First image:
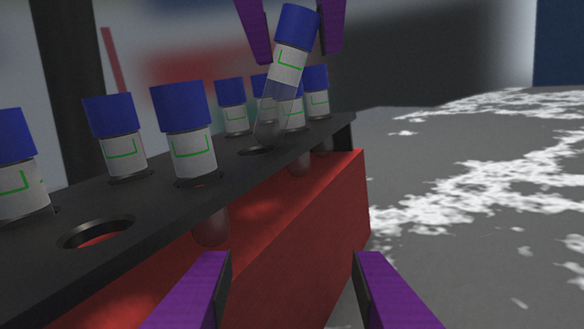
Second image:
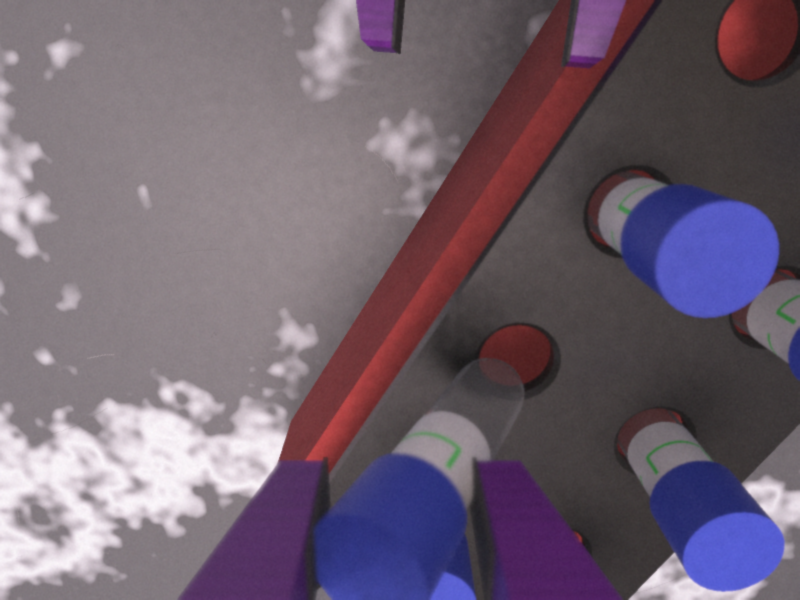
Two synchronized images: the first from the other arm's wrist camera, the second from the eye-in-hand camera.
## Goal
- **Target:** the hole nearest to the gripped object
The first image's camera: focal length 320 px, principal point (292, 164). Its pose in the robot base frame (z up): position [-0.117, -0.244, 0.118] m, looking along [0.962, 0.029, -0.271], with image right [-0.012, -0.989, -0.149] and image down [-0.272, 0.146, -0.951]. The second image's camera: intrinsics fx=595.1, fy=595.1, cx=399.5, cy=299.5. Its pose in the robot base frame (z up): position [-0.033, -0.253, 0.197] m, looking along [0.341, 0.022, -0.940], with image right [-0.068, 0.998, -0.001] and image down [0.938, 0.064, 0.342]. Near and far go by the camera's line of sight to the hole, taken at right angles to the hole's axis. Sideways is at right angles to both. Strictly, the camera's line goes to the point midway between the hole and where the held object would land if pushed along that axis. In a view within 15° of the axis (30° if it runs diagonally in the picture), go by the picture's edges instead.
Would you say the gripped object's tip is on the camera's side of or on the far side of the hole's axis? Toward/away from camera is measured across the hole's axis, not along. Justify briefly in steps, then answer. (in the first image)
The first image: tip at (265, 145), hole at (256, 150)
The second image: tip at (498, 378), hole at (517, 362)
Let g be the gap along the axis, d the offset away from the first image's camera, and s the offset to the right in the first image
s ≈ 4.0 mm
In the first image it looks 1.5 mm out along the axis: 0.98 g + 0.21 d = 1.5
In the second image it looks 1.6 mm out along the axis: 0.47 g + 0.82 d - 0.32 s = 1.6
Solving: g = 0.9 mm, d = 3.0 mm
=> Far side

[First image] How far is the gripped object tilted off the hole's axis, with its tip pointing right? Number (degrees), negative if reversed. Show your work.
Tip at (265, 145)
50 mm back along its center line: (297, 28)
If it were straight, that would be at (243, 24)
The difference has a component of 52.1 px right
At about 2.47 px/mm, that's 52.1 / 2.47 = 21.1 mm
Its tail end leans asin(21.1 / 50) = 25° that way, so its tip points left
=> -25

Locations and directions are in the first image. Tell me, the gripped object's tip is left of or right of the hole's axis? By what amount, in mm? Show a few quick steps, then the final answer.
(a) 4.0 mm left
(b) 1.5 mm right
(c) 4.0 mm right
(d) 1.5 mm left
Tip at (265, 145), hole at (256, 150)
Gap along the axis ≈ 0.8 mm
Pushed straight in, it lands at (265, 147)
Its miss has a component of 9.2 px right
Scale that way ≈ 2.29 px/mm
Offset = 9.2 / 2.29 = 4.0 mm
=> c
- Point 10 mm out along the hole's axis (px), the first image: (252, 127)
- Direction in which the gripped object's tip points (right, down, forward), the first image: [-0.28, 0.93, 0.24]
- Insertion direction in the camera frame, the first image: [0.15, 0.95, 0.27]
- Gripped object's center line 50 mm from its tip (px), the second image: (390, 536)
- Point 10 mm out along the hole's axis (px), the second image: (527, 386)
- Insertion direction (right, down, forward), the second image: [0.00, -0.34, 0.94]
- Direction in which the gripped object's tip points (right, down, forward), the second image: [0.42, -0.30, 0.86]
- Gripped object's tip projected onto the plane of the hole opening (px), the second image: (497, 376)

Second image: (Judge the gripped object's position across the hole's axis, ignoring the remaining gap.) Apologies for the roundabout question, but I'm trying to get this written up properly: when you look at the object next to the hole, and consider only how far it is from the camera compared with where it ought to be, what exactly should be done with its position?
Move it closer to the camera

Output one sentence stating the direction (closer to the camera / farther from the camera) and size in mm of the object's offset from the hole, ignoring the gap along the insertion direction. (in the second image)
The object is 1.6 mm farther from the camera.
